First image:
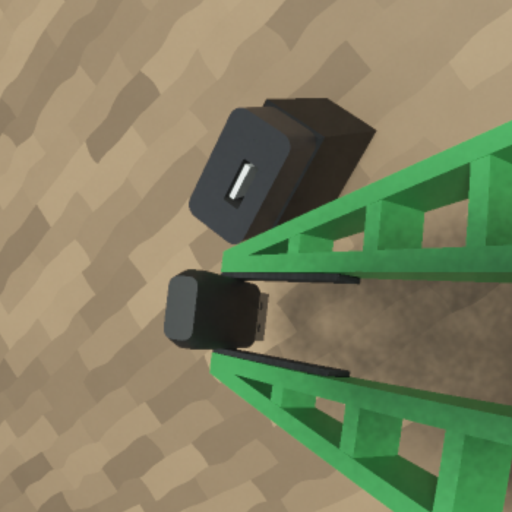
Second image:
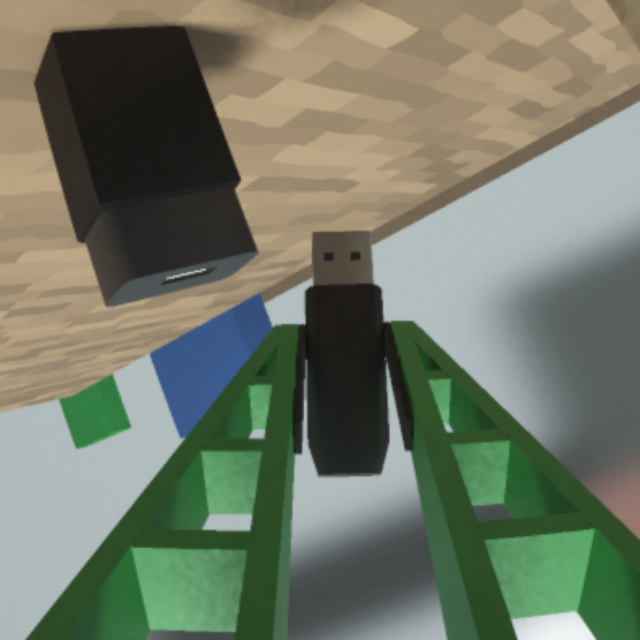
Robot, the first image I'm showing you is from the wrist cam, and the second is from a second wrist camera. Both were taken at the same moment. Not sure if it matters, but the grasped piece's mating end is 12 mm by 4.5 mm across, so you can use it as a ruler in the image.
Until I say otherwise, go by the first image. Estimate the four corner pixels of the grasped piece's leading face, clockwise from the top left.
(252, 291), (269, 293), (263, 341), (246, 339)
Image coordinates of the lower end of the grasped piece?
(258, 316)
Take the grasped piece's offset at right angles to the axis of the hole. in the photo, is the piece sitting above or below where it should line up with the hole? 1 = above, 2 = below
2
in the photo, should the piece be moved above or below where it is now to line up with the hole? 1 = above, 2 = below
1
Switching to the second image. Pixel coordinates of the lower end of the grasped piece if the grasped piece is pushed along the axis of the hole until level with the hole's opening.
(332, 213)
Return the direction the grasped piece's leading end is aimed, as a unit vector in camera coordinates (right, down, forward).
[-0.03, -0.92, 0.39]
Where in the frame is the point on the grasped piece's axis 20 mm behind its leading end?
(344, 329)
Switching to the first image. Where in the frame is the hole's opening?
(240, 184)
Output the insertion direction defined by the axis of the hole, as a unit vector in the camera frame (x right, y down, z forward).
[0.54, -0.25, 0.81]
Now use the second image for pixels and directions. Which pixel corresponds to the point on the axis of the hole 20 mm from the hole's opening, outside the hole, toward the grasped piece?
(222, 364)
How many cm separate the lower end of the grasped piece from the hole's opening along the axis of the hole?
0.5 cm
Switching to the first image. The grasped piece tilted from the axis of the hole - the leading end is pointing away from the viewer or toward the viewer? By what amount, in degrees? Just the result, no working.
18.7° away
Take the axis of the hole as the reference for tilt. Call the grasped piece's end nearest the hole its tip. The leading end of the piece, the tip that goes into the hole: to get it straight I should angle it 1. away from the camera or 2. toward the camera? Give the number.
2
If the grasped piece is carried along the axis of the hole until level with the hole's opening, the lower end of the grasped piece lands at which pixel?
(267, 311)
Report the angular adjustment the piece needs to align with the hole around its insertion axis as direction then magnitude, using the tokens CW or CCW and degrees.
CW 31.6
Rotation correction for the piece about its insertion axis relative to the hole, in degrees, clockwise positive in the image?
+31.6
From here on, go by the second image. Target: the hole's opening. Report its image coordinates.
(189, 275)
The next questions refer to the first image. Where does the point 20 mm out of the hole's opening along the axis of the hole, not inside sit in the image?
(195, 195)
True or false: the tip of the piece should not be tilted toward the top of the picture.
False
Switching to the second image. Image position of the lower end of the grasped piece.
(341, 234)
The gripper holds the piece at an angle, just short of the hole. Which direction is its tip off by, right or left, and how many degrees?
Right, 19.7 degrees
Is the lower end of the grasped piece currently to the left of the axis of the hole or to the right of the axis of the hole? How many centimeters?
3.2 cm right
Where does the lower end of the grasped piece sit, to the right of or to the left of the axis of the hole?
Right
